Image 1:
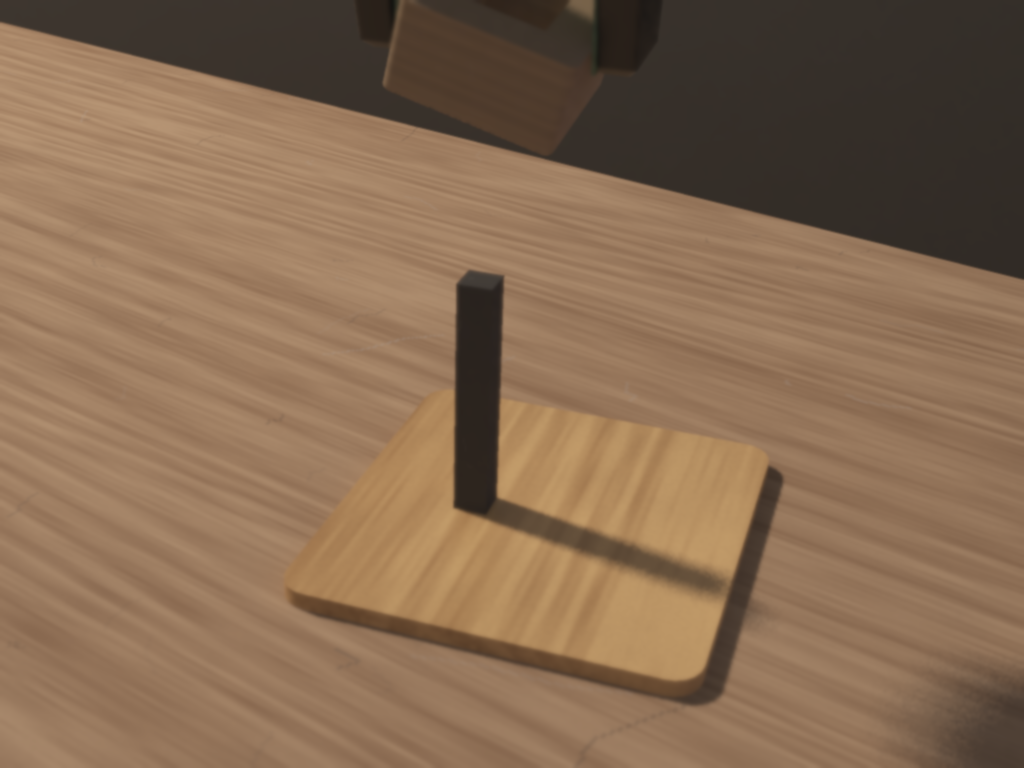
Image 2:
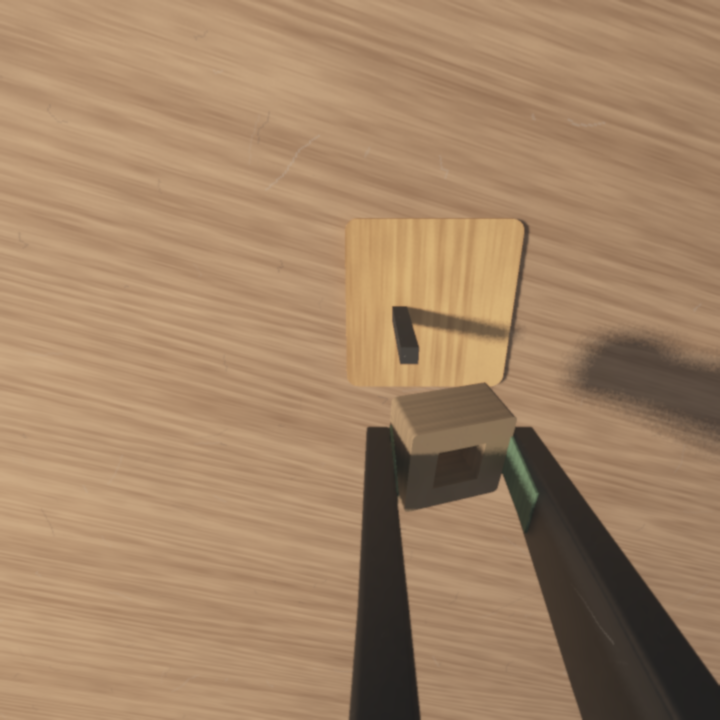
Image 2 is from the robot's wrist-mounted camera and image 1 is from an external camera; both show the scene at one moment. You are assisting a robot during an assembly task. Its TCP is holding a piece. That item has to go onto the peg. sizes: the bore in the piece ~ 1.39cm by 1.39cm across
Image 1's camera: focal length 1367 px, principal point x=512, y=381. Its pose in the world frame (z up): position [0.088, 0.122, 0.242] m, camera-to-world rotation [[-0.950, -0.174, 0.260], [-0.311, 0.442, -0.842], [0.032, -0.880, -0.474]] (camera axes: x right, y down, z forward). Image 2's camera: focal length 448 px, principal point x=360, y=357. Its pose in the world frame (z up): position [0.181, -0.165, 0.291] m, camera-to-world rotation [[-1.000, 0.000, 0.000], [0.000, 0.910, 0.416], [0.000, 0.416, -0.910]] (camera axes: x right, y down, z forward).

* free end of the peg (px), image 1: x=480, y=279
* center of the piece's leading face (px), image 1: x=495, y=84
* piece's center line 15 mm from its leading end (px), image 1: x=518, y=3
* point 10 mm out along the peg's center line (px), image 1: x=481, y=228
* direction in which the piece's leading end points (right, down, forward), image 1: [-0.24, 0.72, 0.65]
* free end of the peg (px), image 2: x=409, y=356
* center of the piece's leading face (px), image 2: x=434, y=427
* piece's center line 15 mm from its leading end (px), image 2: x=457, y=463
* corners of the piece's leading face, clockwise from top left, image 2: x=391, y=396, x=487, y=380, x=471, y=453, x=385, y=471
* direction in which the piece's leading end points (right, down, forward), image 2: [-0.28, -0.54, 0.80]
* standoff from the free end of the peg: 38.6 mm
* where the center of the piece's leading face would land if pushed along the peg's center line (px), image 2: x=419, y=370
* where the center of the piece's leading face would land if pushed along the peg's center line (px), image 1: x=490, y=295
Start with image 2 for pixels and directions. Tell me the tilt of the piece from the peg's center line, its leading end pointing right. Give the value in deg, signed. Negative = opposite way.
-13
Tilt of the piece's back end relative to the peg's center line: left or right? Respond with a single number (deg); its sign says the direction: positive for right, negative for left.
13
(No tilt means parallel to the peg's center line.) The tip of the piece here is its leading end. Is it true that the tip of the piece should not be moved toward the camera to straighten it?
Yes
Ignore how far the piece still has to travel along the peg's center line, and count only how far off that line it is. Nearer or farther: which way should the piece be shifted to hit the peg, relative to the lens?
Nearer
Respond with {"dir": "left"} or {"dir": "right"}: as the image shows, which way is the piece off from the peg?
{"dir": "right"}
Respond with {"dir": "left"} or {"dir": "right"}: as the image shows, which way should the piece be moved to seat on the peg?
{"dir": "left"}
